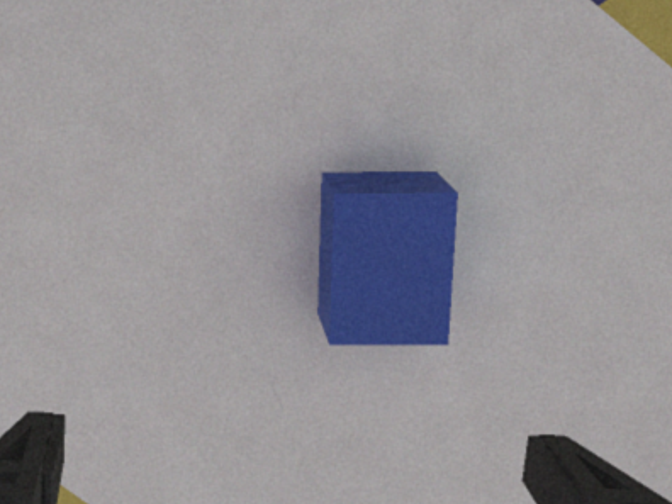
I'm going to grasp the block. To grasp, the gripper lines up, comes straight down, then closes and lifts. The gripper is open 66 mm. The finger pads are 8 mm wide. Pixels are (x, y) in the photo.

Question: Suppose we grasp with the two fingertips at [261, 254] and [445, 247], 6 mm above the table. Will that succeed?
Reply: Yes
